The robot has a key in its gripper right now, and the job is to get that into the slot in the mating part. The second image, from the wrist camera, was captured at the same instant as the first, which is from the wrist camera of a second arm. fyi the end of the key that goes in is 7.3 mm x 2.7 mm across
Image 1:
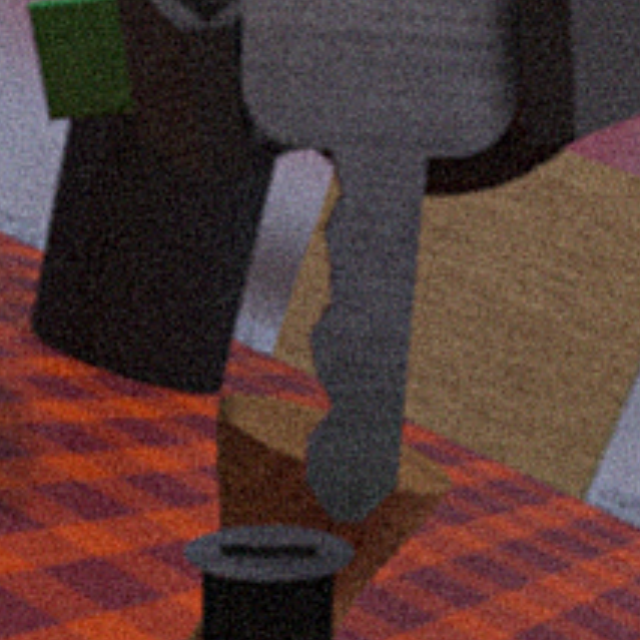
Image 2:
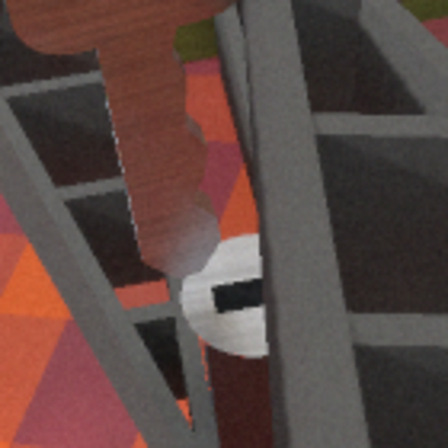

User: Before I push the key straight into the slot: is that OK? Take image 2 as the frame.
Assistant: Not yet. Swing the key's rear end 3° right, pivoting on its tip. Twist it 5° clockwise, as seen from its rear end. Shift the key 0.58 cm right and 0.09 cm towards the camera. Then push it straight in.

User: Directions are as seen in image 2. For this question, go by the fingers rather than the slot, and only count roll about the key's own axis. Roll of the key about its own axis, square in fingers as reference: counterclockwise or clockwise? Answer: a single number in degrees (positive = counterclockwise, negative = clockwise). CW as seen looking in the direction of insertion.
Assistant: +13
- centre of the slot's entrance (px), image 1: (269, 551)
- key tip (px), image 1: (344, 515)
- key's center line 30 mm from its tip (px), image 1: (375, 104)
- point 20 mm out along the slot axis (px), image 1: (271, 294)
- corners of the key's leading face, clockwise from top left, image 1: (328, 510), (356, 511), (360, 521), (331, 520)
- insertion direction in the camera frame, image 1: [-0.02, 0.95, 0.31]
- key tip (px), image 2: (185, 263)
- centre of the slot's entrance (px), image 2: (256, 292)
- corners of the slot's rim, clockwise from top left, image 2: (210, 286), (296, 271), (303, 298), (216, 314)
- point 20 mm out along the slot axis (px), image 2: (238, 116)
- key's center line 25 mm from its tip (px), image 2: (141, 39)
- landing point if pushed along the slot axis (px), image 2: (189, 292)
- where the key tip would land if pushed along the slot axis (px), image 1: (343, 558)

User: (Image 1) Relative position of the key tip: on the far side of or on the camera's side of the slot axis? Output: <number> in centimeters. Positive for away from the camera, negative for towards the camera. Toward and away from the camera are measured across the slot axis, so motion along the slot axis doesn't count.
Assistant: -0.14

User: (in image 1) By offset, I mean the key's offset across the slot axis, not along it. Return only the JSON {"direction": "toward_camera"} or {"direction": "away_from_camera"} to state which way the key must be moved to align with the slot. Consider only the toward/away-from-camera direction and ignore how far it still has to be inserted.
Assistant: {"direction": "away_from_camera"}
